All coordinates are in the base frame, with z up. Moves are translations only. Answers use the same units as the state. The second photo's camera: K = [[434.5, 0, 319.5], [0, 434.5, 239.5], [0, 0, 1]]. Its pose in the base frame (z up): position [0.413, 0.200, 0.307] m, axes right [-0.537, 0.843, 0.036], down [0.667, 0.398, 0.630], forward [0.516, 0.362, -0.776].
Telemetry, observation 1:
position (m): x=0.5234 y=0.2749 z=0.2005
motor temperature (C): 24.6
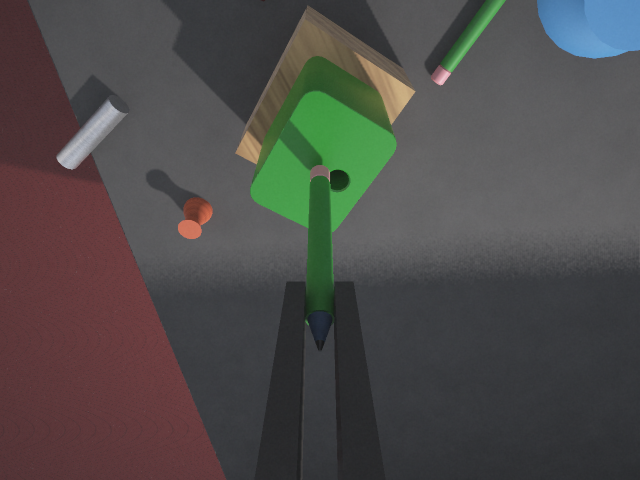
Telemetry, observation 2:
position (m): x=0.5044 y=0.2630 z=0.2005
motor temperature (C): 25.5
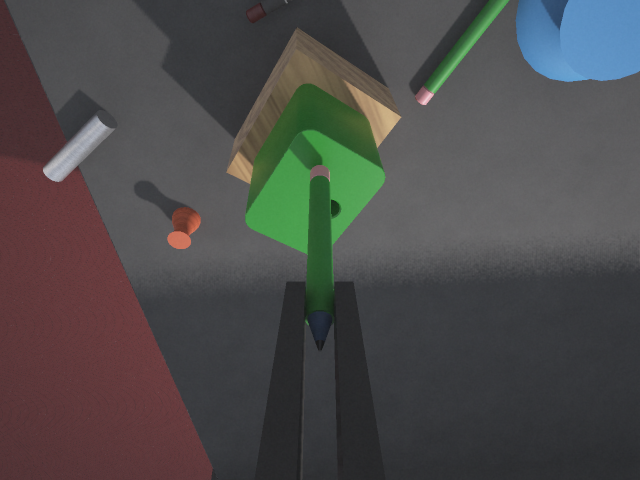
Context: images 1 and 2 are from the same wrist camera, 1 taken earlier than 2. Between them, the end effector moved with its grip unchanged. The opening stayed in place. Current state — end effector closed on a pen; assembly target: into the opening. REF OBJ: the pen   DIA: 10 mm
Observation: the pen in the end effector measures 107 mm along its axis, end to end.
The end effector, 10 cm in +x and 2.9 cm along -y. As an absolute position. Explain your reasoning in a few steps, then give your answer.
Now at x=0.5044 y=0.2630 z=0.2005
Move by x=0.1000 y=-0.0290 z=0.0000
x: 0.5044 + 0.1000 = 0.6044
y: 0.2630 - 0.0290 = 0.2340
z: 0.2005 + 0.0000 = 0.2005
Answer: x=0.6044 y=0.2340 z=0.2005
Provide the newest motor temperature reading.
25.5 C
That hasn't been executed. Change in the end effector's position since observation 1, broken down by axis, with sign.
x=-0.0190 y=-0.0119 z=0.0000
